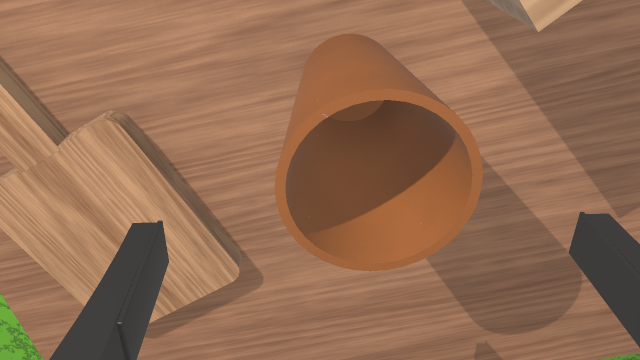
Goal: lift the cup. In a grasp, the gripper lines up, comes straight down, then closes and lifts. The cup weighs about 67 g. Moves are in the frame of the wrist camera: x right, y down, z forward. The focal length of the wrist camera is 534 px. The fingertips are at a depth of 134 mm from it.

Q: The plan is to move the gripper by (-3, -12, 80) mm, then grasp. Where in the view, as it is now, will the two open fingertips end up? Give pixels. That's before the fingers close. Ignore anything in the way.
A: (217, 187) and (473, 183)

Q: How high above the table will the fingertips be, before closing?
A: 77 mm

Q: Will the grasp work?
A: Yes.
